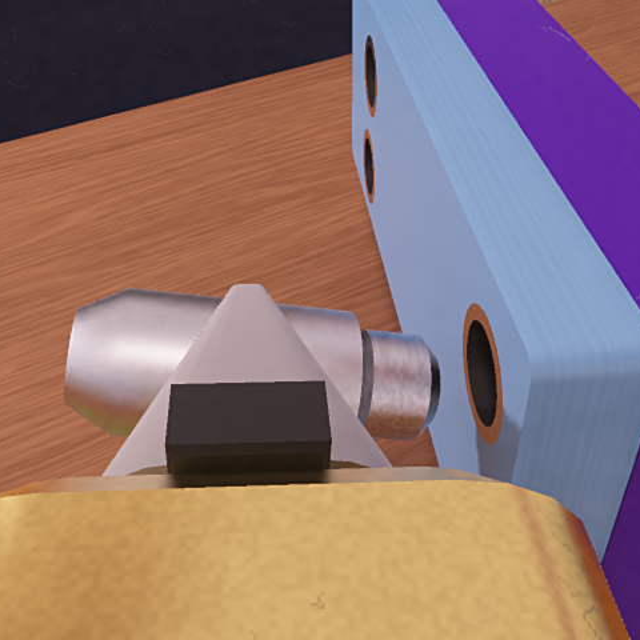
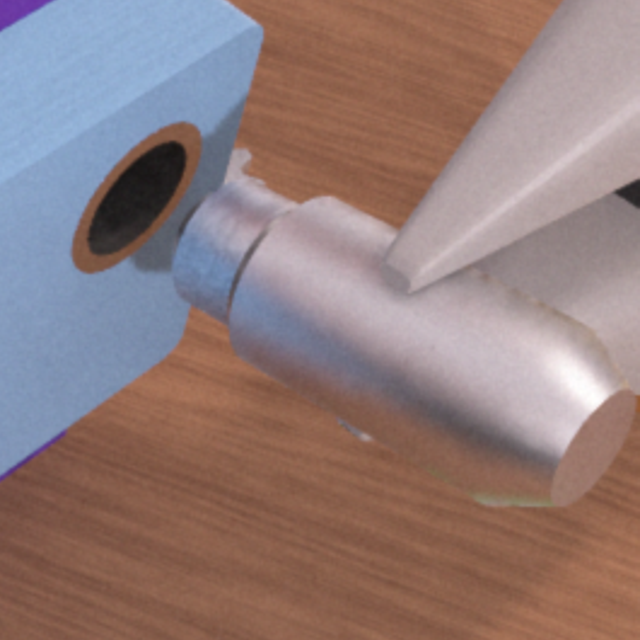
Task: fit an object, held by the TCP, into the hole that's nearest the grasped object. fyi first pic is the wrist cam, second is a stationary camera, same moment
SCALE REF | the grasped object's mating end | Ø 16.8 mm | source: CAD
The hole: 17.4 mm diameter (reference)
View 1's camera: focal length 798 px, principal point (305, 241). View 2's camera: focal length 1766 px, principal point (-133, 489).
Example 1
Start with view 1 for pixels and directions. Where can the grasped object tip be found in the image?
(427, 388)
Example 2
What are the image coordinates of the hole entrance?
(481, 372)
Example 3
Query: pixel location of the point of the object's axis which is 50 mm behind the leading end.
(109, 359)
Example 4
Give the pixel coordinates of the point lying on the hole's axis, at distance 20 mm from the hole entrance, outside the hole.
(360, 383)
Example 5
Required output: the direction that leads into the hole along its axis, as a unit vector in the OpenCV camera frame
[1.00, -0.07, 0.05]
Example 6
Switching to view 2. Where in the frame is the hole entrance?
(137, 199)
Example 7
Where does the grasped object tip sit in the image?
(205, 233)
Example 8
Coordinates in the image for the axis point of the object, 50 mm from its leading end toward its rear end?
(549, 424)
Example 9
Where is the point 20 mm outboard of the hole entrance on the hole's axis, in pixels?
(253, 293)
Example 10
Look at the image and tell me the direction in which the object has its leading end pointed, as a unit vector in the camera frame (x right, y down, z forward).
[-0.63, -0.50, 0.60]
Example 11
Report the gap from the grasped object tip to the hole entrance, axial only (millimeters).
9.5 mm
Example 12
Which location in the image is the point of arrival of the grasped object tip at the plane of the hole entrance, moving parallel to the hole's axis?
(150, 190)
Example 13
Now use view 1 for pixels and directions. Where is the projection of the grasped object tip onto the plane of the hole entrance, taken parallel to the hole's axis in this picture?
(485, 383)
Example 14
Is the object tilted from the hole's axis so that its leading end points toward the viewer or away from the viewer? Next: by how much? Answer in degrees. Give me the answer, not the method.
away, 10°
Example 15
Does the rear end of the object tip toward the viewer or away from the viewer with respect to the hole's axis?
toward
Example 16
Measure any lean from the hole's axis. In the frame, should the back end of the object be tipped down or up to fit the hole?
down
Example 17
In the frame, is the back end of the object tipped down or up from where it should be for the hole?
up
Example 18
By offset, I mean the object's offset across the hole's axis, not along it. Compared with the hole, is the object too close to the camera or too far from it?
Too close
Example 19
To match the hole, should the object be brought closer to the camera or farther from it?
Farther
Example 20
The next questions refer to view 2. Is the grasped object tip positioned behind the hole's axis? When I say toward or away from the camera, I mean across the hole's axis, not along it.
yes
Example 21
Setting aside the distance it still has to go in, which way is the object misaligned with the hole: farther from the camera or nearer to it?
Farther
